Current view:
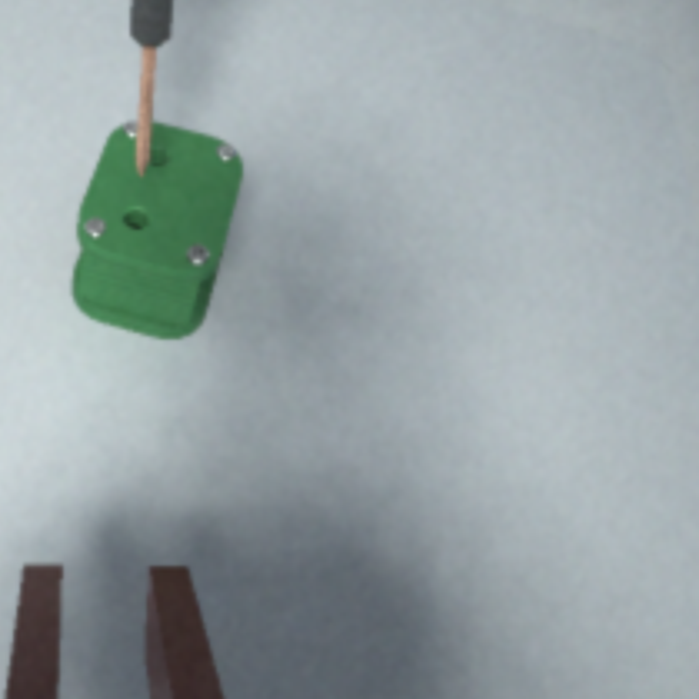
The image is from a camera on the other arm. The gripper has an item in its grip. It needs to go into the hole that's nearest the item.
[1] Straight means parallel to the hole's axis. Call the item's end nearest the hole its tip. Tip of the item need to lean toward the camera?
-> No

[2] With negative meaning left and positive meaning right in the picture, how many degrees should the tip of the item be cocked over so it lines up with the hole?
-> -4°

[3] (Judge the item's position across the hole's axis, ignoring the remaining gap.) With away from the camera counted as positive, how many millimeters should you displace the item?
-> 2.5 mm
